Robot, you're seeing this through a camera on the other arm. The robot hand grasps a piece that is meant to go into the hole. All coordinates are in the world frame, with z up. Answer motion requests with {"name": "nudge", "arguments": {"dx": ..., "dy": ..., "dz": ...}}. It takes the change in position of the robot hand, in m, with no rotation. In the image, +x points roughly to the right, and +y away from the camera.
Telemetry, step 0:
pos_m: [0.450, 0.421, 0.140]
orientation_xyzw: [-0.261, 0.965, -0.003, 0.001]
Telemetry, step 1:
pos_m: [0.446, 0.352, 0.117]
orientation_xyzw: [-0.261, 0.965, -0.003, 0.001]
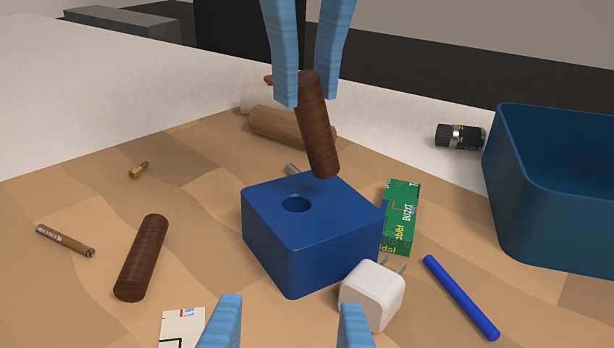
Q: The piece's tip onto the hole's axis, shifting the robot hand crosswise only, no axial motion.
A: {"name": "nudge", "arguments": {"dx": -0.018, "dy": 0.001, "dz": 0.000}}
